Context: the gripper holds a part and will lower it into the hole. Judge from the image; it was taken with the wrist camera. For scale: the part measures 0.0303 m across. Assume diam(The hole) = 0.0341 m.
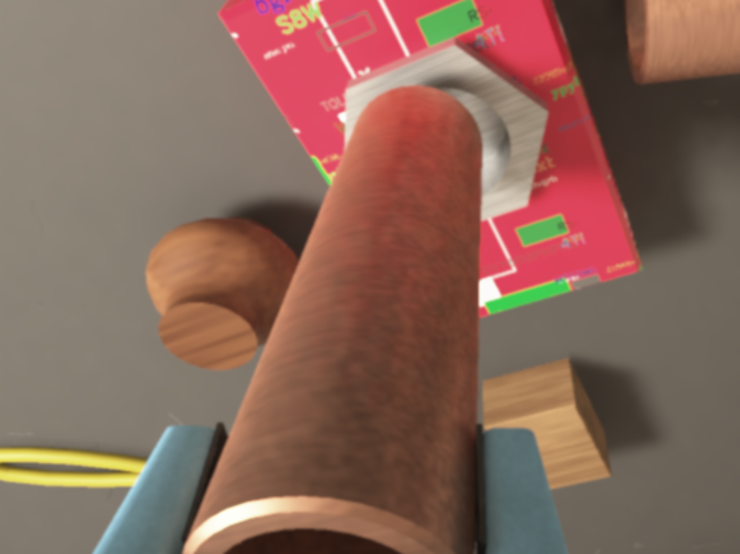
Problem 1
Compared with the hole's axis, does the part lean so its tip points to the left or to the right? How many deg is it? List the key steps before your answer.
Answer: Tip at (417, 148)
50 mm back along its center line: (391, 274)
If it were straight, that would be at (401, 297)
The difference has a component of 11.3 px to the left
At about 5.79 px/mm, that's 11.3 / 5.79 = 2.0 mm
Its rear end leans asin(2.0 / 50) = 2° that way, so its tip points to the right
Answer: 2° right

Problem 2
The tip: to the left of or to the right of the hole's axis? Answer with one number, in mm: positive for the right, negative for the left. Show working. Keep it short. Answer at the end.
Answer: Tip at (417, 148), hole at (441, 151)
Gap along the axis ≈ 9.2 mm
Pushed straight in, it lands at (419, 128)
Its miss has a component of 24.1 px to the left
Scale that way ≈ 4.1 px/mm
Offset = 24.1 / 4.1 = 5.9 mm
Answer: -5.9

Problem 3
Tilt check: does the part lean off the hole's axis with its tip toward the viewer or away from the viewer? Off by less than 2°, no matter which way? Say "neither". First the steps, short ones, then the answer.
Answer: Tip at (417, 148)
50 mm back along its center line: (391, 274)
If it were straight, that would be at (401, 297)
The difference has a component of 21.4 px toward the viewer
At about 4.25 px/mm, that's 21.4 / 4.25 = 5.0 mm
Its rear end leans asin(5.0 / 50) = 6° that way, so its tip points away from the viewer
Answer: away

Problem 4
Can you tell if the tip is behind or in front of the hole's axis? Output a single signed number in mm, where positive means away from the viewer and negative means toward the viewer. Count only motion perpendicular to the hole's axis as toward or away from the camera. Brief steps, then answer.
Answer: Tip at (417, 148), hole at (441, 151)
Gap along the axis ≈ 9.2 mm
Pushed straight in, it lands at (419, 128)
Its miss has a component of 20.8 px toward the viewer
Scale that way ≈ 3.56 px/mm
Offset = 20.8 / 3.56 = 5.8 mm
Answer: -5.8
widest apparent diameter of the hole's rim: 138 px
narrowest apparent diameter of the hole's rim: 118 px
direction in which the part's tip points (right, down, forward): [0.05, -0.54, 0.84]
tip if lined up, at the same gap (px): (440, 171)
